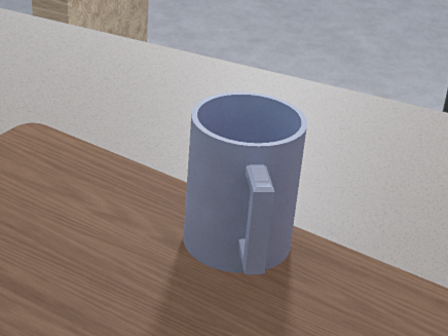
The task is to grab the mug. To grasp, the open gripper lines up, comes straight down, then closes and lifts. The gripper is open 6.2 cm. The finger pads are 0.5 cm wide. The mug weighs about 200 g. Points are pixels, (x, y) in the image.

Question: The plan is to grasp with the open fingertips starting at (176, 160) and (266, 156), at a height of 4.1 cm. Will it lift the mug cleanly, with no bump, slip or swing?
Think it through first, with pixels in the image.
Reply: Way in: clear.
The fingers overlap it by 5.0 cm from their tips.
They only catch its edge, so the first finger pushes it aside.
Answer: No.
